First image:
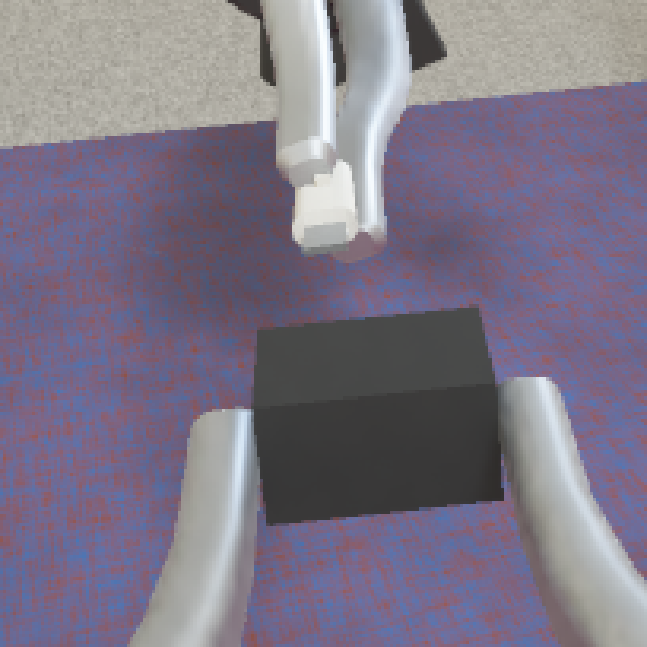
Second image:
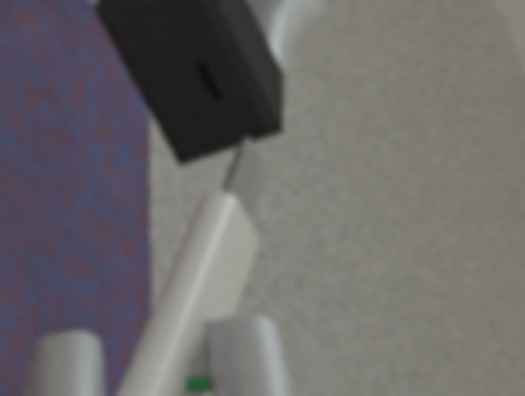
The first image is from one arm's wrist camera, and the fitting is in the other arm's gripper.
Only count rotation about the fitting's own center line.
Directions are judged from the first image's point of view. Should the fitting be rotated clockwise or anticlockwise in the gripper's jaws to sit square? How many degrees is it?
21° anticlockwise

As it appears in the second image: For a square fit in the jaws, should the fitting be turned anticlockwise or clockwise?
clockwise

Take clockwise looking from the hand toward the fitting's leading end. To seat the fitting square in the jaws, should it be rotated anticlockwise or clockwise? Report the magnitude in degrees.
21° clockwise
